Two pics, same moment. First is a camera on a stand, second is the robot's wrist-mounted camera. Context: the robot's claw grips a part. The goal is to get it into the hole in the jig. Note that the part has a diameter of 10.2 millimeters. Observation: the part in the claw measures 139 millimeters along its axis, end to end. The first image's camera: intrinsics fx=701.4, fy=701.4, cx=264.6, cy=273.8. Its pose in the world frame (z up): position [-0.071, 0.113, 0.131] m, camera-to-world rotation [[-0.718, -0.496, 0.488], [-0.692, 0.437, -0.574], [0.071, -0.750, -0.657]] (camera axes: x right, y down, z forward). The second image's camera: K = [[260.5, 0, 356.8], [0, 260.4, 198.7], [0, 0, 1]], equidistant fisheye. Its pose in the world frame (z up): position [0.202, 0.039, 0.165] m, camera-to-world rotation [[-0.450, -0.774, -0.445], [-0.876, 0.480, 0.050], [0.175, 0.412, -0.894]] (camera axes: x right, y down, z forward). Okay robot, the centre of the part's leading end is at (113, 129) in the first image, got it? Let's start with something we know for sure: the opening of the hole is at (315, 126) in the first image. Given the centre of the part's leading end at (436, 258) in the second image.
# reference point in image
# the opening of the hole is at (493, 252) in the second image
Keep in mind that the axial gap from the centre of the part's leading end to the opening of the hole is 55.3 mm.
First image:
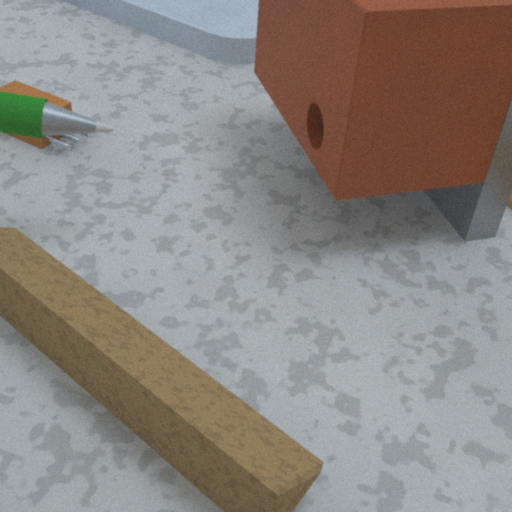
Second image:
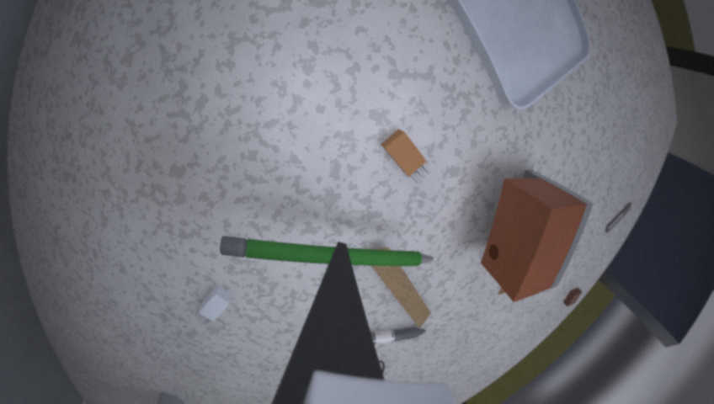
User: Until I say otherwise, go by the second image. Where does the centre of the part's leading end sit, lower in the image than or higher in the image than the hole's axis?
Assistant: higher
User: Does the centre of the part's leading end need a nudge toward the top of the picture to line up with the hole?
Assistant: no
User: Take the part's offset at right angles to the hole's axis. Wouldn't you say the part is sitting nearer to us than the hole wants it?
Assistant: Yes
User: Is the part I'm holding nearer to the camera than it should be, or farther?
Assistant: It's nearer than it should be.
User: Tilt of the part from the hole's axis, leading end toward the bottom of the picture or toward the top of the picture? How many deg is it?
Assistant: down, 6.1°
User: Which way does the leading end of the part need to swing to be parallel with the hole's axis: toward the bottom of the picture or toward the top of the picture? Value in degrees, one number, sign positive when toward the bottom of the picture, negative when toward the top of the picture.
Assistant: -6.1
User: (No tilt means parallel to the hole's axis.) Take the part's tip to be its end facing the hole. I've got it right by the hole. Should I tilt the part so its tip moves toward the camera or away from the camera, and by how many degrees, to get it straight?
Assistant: Tip toward the camera, 15.4°
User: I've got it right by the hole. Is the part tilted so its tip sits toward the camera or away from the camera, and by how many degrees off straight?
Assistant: Tip away from the camera, 15.4°
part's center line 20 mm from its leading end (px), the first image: (35, 117)
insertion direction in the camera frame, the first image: [0.95, -0.14, 0.27]
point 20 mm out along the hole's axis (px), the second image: (474, 255)
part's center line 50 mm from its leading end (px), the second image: (374, 257)
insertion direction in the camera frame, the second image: [0.98, -0.04, 0.17]
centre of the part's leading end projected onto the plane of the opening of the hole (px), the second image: (496, 249)
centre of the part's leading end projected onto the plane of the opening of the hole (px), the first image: (310, 112)
